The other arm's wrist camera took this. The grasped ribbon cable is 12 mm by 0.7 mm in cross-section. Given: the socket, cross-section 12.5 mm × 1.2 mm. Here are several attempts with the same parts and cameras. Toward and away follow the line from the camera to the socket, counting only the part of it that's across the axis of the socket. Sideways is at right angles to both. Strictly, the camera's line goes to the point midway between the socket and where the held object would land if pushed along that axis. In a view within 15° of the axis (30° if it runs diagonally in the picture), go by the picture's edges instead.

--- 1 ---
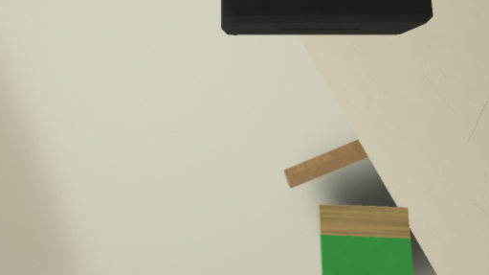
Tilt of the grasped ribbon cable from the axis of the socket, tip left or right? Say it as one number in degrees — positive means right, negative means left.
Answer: 0.0

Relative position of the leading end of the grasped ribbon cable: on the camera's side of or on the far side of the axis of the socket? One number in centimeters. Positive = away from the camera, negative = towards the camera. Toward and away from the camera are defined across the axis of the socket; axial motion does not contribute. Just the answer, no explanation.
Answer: -0.45

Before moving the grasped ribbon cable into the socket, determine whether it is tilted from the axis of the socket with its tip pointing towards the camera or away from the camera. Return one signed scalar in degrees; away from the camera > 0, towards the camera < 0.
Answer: 0.0

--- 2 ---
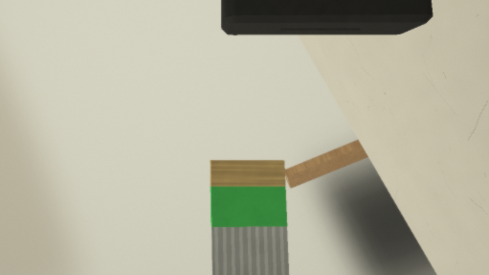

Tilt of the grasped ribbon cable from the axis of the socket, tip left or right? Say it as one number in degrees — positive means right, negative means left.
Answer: -0.4

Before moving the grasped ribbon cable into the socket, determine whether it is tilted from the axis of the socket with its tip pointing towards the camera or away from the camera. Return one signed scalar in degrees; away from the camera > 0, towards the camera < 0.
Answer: -0.2
